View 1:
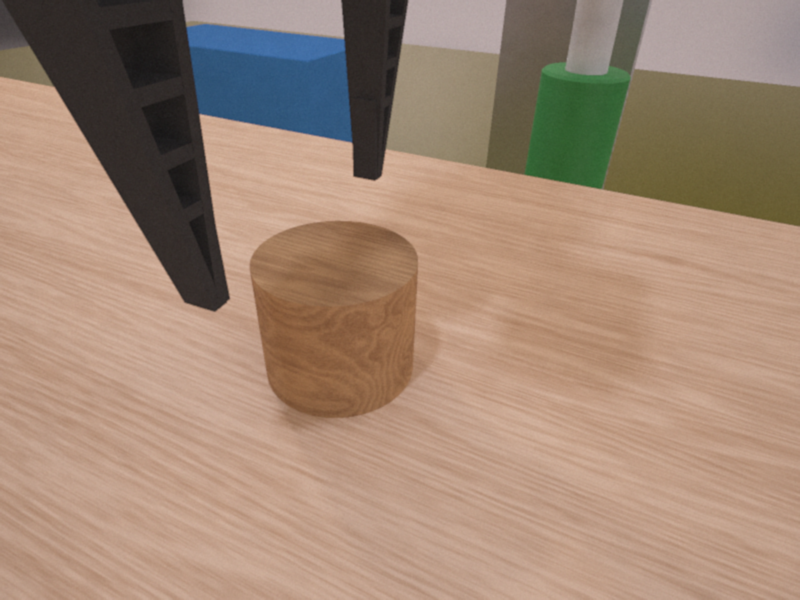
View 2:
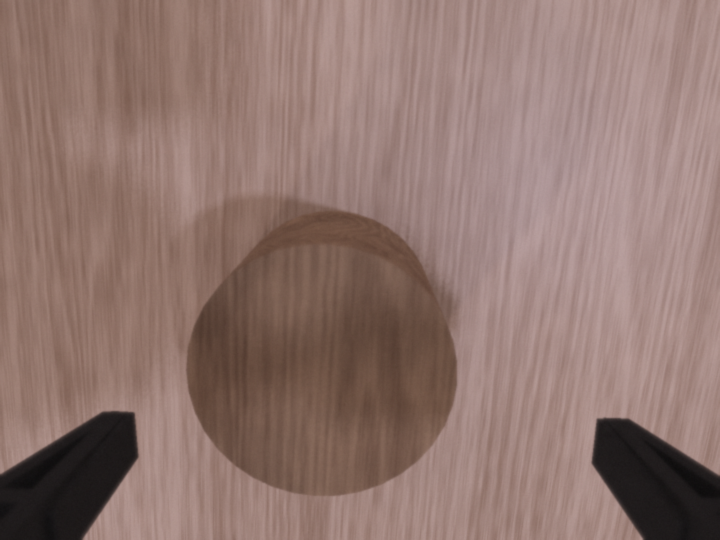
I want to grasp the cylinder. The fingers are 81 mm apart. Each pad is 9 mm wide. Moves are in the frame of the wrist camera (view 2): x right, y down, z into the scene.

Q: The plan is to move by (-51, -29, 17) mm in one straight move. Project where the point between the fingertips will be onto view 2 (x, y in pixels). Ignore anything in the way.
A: (119, 275)

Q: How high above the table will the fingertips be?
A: 37 mm

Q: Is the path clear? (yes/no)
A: no

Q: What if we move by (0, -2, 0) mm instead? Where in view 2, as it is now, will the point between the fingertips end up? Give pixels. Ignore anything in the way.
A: (365, 425)

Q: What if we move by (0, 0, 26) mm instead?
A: (364, 403)

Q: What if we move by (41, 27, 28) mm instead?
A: (544, 519)
